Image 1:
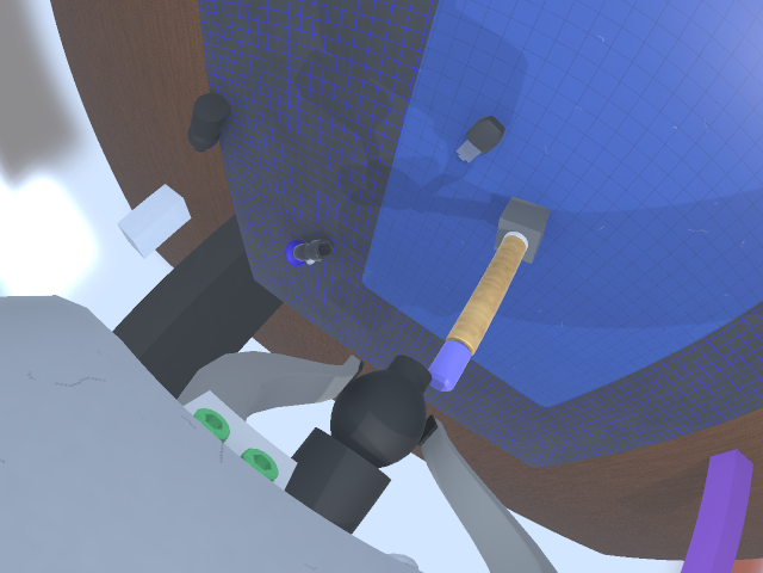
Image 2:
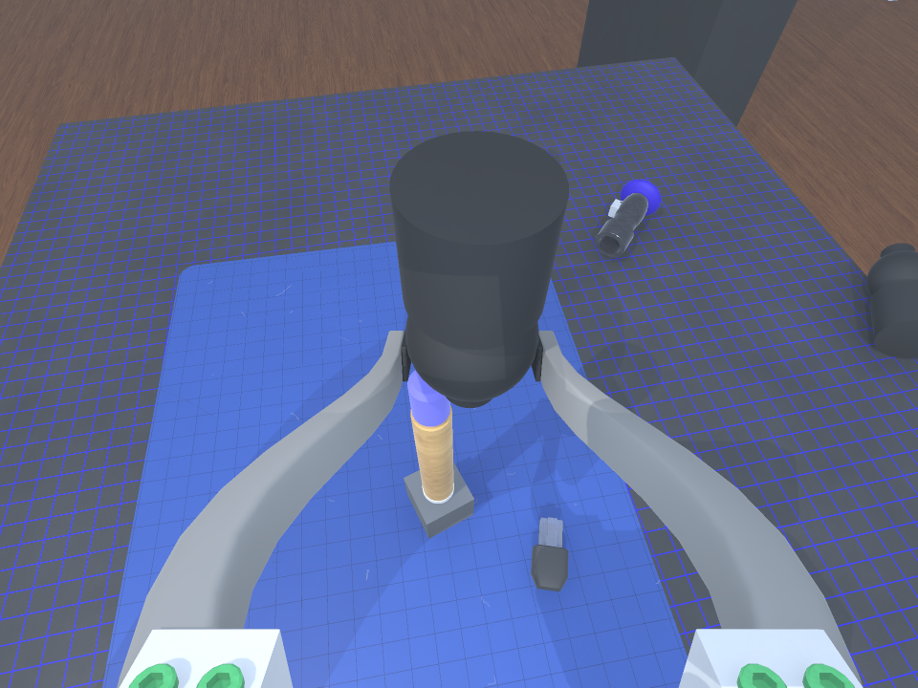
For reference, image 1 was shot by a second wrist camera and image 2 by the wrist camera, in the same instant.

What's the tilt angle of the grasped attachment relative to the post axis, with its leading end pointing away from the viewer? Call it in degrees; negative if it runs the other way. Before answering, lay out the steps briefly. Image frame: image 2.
If it were straight, the grasped attachment would be seen about 30° from end-on
It's seen about 31° from end-on
Its tail end leans 31 - 30 = 1° away from the viewer, so its leading end points toward the viewer
Final answer: -1

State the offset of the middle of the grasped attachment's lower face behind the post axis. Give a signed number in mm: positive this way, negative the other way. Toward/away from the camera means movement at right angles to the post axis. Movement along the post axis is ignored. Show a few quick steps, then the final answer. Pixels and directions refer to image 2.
Image 2: leading end at [469, 383], post at [428, 380]
Image 1: leading end at [413, 368], post at [437, 385]
Let g be the gap along the axis, d the offset away from image 2's camera, and s the offset to the right in image 2
s ≈ 14.3 mm
In image 2 it looks -2.3 mm out along the axis: 0.51 g + 0.86 d - 0.07 s = -2.3
In image 1 it looks -1.0 mm out along the axis: 0.93 g + 0.35 d - 0.1 s = -1.0
Solving: g = 1.3 mm, d = -2.3 mm
Final answer: -2.3

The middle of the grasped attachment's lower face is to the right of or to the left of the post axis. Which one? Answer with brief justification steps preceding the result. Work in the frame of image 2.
Leading end at [469, 383], post at [428, 380]
Gap along the axis ≈ 1.4 mm
Pushed straight on, it lands at [469, 385]
Its miss has a component of 40.9 px to the right
Scale that way ≈ 2.87 px/mm
Offset = 40.9 / 2.87 = 14.3 mm
Final answer: right

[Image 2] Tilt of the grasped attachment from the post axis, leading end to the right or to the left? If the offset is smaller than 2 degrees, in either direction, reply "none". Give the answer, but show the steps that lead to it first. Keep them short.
Leading end at [469, 383]
50 mm back along its center line: [474, 285]
If it were straight, that would be at [472, 288]
The difference has a component of 1.8 px to the right
At about 3.74 px/mm, that's 1.8 / 3.74 = 0.5 mm
Its tail end leans asin(0.5 / 50) = 1° that way, so its leading end points to the left
Final answer: none
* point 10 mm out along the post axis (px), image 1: [426, 402]
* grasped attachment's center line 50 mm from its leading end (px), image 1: [349, 459]
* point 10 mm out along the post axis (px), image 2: [426, 365]
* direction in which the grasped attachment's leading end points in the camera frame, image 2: [-0.01, 0.58, 0.81]
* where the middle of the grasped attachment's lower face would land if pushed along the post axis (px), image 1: [415, 366]
